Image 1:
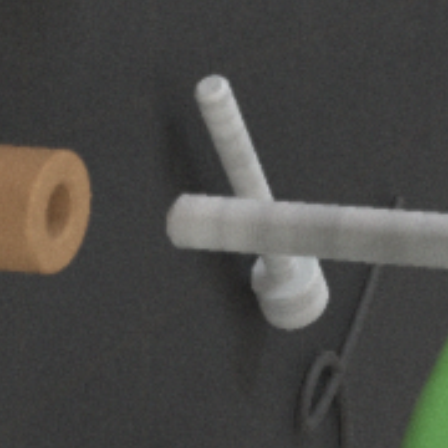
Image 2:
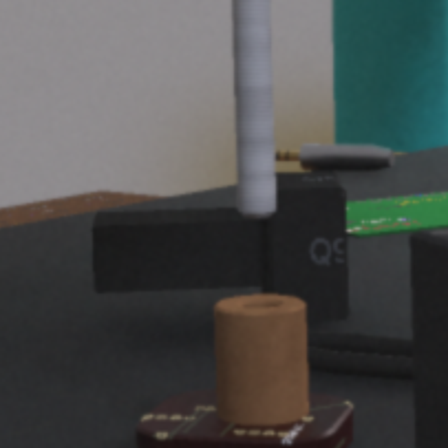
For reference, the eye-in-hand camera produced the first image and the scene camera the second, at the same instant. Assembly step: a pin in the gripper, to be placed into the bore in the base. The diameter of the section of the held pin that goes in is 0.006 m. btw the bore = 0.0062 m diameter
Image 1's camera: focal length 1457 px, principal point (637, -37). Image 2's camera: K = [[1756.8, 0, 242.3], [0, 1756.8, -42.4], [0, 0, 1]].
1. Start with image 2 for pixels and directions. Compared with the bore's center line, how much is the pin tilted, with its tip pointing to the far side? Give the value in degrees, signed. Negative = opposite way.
0

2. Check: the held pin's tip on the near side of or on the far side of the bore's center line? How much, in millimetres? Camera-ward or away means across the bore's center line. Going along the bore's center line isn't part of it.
near side, 0.1 mm
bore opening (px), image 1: (62, 211)
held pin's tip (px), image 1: (174, 220)
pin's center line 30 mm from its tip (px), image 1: (429, 239)
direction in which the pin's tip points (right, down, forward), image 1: [-0.99, -0.05, 0.11]
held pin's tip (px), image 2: (257, 216)
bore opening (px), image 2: (259, 303)
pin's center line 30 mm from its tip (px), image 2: (251, 22)
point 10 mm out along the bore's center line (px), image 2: (258, 238)
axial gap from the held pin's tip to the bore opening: 13.5 mm
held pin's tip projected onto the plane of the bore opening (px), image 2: (259, 303)
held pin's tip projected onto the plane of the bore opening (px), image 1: (62, 211)
